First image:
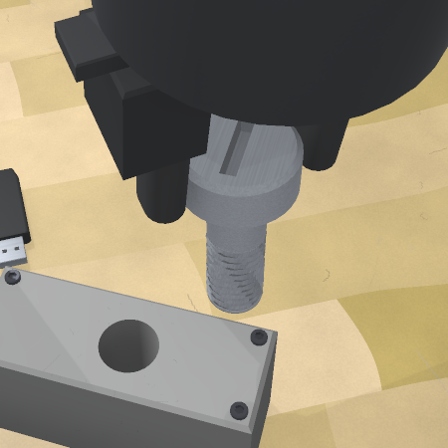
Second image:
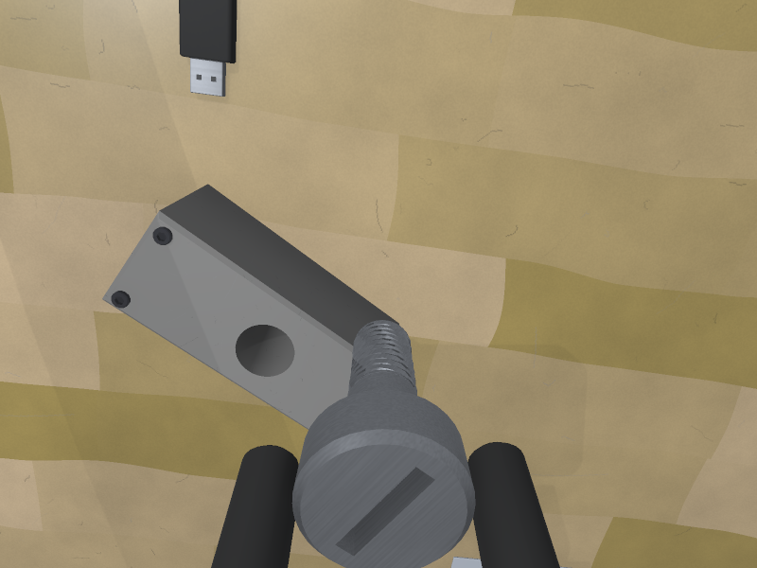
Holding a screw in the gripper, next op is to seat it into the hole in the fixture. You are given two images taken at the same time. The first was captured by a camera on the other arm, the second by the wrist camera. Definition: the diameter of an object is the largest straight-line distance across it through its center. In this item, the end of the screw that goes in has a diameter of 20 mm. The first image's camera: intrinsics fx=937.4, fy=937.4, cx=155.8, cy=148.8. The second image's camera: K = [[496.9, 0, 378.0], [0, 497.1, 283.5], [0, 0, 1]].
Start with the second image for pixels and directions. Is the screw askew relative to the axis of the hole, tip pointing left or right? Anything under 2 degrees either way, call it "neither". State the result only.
neither
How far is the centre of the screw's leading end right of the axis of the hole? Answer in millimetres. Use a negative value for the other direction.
+39
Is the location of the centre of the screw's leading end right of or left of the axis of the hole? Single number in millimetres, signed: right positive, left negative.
+39
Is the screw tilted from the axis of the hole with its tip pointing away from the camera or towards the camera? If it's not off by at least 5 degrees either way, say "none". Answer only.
none
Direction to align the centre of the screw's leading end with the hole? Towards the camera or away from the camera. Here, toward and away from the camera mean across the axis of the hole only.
away
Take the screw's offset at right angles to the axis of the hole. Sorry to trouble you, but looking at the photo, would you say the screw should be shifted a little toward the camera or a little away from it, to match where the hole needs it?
away
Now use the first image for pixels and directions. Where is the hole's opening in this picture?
(128, 345)
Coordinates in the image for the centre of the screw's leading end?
(234, 291)
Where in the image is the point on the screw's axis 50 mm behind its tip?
(237, 197)
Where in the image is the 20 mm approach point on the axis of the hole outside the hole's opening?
(125, 312)
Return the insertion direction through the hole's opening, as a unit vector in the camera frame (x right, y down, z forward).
[0.03, 0.68, 0.73]
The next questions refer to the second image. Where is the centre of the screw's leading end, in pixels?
(382, 344)
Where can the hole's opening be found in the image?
(265, 351)
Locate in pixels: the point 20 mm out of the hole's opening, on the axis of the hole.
(251, 382)
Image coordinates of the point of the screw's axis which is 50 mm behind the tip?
(383, 437)
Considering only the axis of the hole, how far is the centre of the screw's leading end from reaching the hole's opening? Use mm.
3 mm
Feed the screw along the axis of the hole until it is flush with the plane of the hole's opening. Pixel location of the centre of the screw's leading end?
(382, 340)
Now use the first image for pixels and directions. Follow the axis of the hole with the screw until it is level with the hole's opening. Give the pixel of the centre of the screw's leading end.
(234, 296)
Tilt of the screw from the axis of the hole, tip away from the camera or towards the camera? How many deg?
towards, 0.8 degrees
